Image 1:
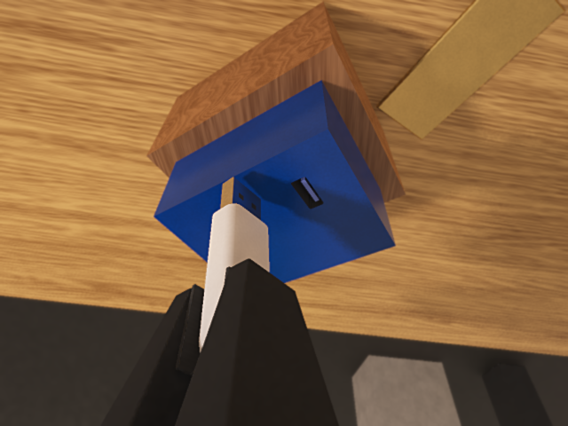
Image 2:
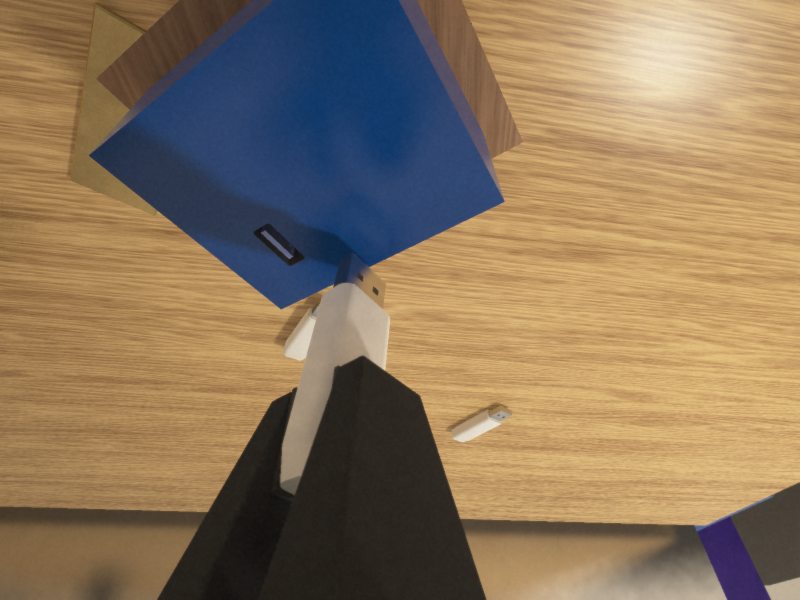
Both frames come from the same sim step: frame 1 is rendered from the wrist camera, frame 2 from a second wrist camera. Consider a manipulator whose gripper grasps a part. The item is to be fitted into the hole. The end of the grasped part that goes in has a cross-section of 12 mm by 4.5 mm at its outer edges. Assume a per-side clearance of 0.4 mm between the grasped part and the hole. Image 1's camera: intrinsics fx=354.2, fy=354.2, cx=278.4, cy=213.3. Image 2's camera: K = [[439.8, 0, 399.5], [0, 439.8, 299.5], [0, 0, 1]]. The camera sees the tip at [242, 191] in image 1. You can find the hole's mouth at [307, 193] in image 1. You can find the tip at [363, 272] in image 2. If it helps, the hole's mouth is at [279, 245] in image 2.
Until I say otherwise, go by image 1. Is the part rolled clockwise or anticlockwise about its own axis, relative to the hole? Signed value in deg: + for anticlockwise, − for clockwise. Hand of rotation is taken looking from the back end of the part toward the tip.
7
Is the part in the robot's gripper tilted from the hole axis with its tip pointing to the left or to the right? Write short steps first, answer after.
Tip at [242, 191]
20 mm back along its center line: [240, 245]
If it were straight, that would be at [233, 242]
The difference has a component of 6.3 px to the right
At about 3.92 px/mm, that's 6.3 / 3.92 = 1.6 mm
Its back end leans asin(1.6 / 20) = 5° that way, so its tip points to the left
Answer: left
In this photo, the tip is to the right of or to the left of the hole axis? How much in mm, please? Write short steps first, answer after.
Tip at [242, 191], hole at [307, 193]
Gap along the axis ≈ 4.9 mm
Pushed straight in, it lands at [243, 181]
Its miss has a component of 64.6 px to the left
Scale that way ≈ 3.24 px/mm
Offset = 64.6 / 3.24 = 19.9 mm
Answer: 19.9 mm left
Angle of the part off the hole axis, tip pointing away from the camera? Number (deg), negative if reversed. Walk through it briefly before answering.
If it were straight, the part would be seen about 41° from end-on
It's seen about 44° from end-on
Its back end leans 44 - 41 = 3° further from the camera, so its tip points nearer to the camera
Answer: -3
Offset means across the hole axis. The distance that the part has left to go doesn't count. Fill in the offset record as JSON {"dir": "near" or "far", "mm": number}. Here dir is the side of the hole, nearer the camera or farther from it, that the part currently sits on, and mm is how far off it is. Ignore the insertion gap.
{"dir": "near", "mm": 3.5}
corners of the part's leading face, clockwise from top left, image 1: [222, 183], [233, 176], [261, 198], [250, 205]
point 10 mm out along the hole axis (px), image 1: [308, 215]
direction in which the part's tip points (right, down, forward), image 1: [-0.05, -0.73, 0.68]
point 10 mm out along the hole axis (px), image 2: [272, 275]
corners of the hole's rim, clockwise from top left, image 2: [251, 232], [268, 222], [305, 258], [289, 266]
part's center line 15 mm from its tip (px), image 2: [355, 317]
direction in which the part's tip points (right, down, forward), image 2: [0.06, -0.69, 0.72]
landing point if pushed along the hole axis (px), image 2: [364, 258]
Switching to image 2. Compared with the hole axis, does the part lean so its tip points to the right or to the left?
right
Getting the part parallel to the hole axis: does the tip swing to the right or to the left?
left
